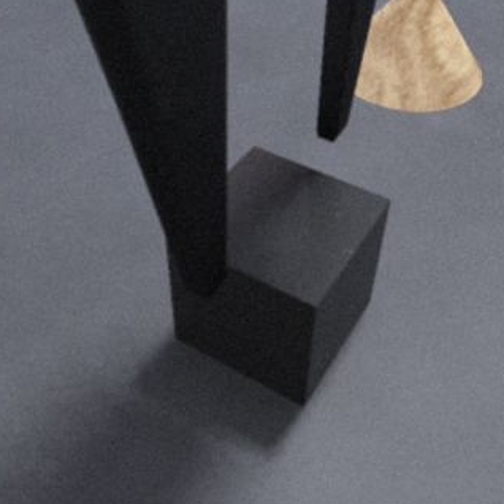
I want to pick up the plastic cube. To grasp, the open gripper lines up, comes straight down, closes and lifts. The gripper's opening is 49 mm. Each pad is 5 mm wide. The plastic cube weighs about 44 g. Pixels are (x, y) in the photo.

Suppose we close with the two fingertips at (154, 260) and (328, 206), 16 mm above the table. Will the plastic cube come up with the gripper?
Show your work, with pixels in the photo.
Way in: clear.
The fingers overlap it by 21 mm from their tips.
They meet a corner or a slope.
That's too steep for friction to hold.
Answer: No.
